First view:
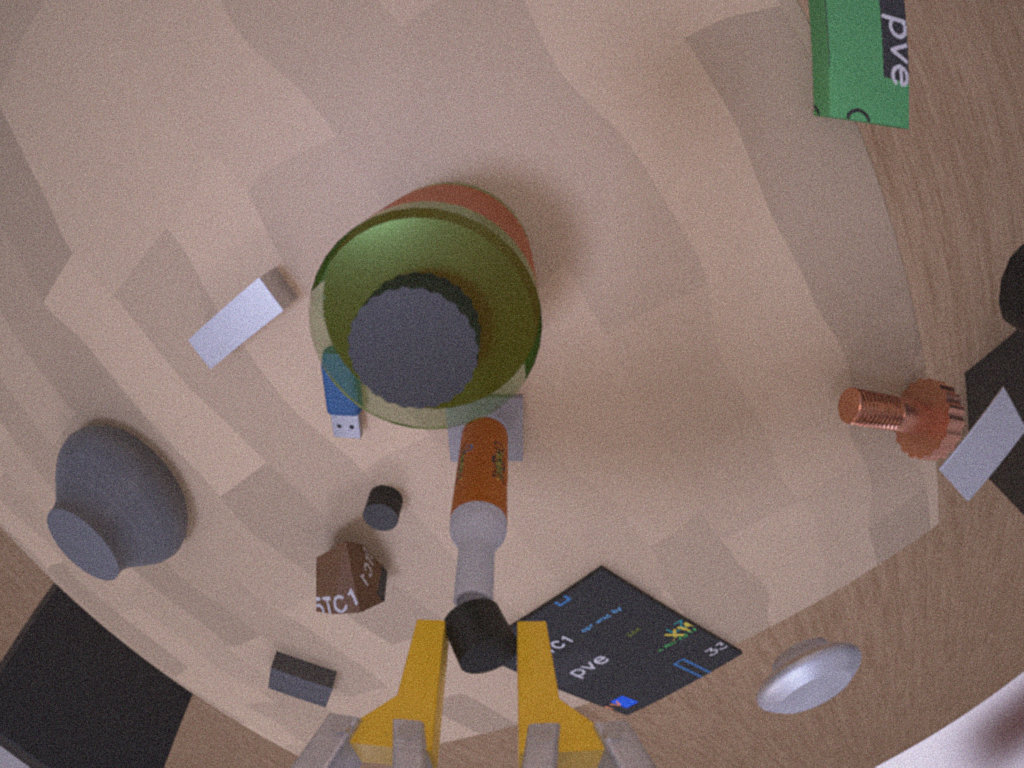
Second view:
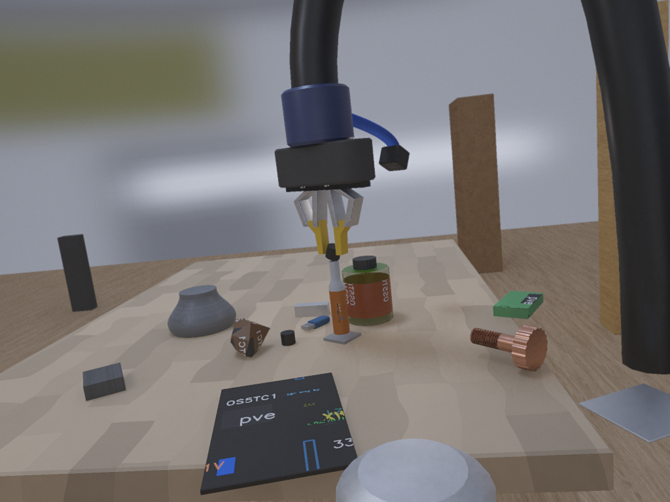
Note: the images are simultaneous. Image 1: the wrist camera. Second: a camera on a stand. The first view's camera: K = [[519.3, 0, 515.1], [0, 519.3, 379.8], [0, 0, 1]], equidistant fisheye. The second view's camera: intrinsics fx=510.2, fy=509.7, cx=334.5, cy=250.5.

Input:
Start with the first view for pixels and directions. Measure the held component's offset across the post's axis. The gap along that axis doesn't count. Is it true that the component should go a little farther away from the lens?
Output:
No

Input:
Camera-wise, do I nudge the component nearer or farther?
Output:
nearer

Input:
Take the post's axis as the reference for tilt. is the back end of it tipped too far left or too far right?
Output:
right

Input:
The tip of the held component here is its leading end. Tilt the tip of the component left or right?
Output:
Right
